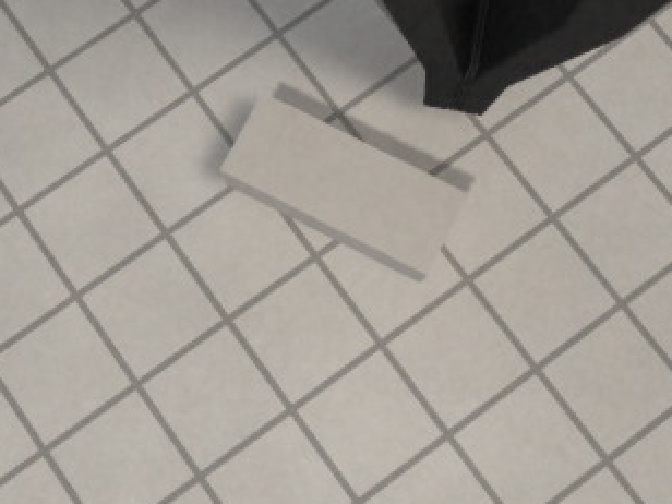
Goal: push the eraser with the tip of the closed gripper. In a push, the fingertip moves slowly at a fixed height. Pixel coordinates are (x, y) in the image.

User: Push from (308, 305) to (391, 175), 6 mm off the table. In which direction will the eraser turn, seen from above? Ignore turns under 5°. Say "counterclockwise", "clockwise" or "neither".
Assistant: counterclockwise

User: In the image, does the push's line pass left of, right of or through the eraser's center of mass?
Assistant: Right of it

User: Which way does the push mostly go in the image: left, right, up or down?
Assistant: up
